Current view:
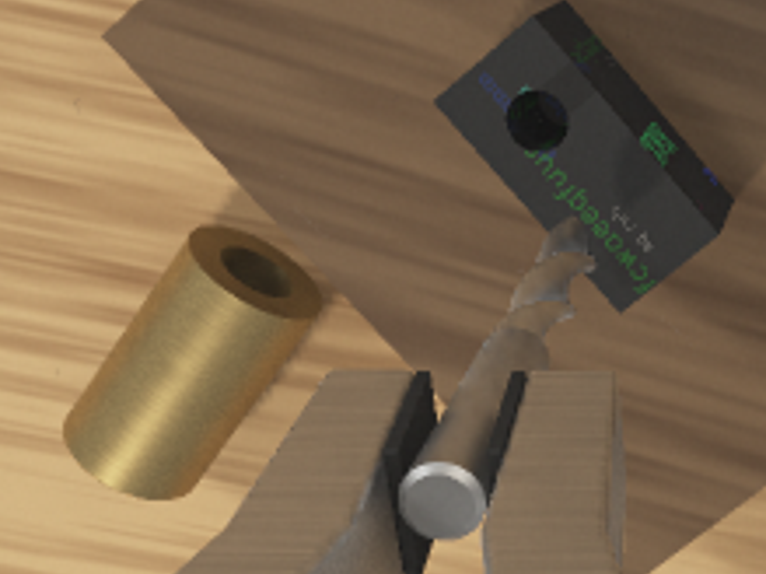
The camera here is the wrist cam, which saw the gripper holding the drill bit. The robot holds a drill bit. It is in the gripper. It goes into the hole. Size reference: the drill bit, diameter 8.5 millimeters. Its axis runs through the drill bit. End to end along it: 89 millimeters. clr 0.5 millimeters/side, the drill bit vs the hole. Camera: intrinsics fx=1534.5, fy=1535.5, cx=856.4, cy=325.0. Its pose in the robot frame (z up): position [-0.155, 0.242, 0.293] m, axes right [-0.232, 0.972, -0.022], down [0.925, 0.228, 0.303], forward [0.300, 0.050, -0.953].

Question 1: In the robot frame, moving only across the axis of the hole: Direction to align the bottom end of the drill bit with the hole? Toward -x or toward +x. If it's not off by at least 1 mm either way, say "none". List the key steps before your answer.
Move to the right ≈ -6.1 mm, along [-0.23, 0.97, 0.00]
Move toward the bottom of the picture ≈ -17.3 mm, along [0.97, 0.23, 0.00]
x: -6.1 × -0.23 + -17.3 × 0.97 = -15.4 mm
=> -x
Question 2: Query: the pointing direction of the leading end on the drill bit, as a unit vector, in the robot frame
[-0.02, -0.05, -1.00]
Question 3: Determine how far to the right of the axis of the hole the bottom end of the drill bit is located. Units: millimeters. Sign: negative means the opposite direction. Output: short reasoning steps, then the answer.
Leading end at [576, 242], hole at [537, 121]
Gap along the axis ≈ 5.9 mm
Pushed straight in, it lands at [583, 232]
Its miss has a component of 39.7 px to the right
Scale that way ≈ 6.5 px/mm
Offset = 39.7 / 6.5 = 6.1 mm
=> 6.1
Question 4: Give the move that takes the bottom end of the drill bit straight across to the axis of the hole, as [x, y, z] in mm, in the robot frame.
[-15.4, -9.9, 0.0]
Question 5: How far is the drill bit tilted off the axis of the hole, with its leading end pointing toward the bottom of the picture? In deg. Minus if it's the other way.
-2
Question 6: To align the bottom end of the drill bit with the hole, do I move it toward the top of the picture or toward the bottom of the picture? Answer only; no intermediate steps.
up
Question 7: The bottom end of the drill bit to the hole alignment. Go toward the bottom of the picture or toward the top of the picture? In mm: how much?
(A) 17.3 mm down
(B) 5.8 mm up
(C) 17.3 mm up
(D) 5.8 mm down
C
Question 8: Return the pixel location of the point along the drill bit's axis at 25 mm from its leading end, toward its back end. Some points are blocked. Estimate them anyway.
[548, 294]
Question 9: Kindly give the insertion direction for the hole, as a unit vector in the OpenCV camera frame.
[0.02, -0.30, 0.95]
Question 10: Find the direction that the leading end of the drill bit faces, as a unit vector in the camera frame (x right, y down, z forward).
[-0.02, -0.34, 0.94]
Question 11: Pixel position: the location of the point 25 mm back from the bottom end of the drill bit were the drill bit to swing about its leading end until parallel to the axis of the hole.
[539, 288]
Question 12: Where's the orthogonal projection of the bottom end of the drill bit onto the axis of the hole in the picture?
[528, 128]
